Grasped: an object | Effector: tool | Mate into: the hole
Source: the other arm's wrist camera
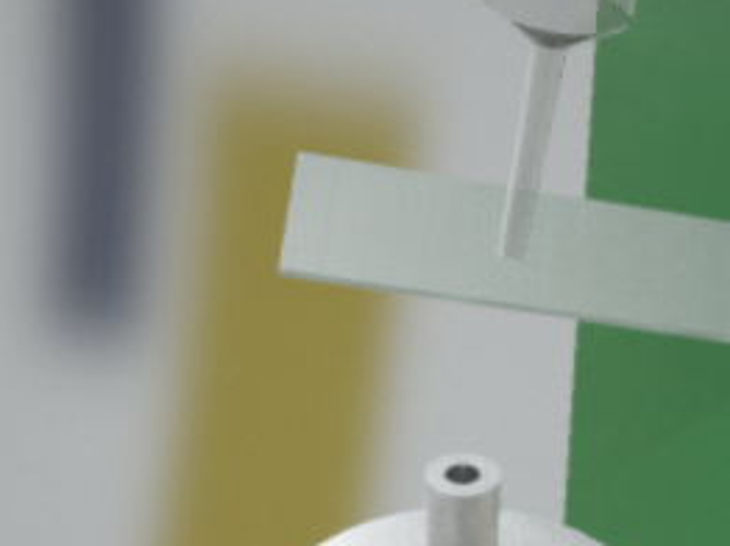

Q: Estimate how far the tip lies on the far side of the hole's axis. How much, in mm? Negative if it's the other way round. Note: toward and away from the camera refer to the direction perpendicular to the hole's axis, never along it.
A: -3
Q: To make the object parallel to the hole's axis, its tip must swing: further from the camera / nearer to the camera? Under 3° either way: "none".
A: further
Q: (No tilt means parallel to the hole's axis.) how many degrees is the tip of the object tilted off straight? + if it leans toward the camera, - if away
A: +22.9°
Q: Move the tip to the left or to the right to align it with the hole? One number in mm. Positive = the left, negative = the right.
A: +5
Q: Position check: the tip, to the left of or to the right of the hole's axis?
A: right
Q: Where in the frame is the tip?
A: x=509, y=260
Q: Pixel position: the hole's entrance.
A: x=462, y=474
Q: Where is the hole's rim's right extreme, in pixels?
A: x=481, y=474
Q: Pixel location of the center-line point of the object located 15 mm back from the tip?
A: x=538, y=106
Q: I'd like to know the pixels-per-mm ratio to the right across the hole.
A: 8.3
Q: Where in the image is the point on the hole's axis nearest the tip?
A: x=462, y=251
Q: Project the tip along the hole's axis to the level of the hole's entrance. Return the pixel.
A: x=502, y=486
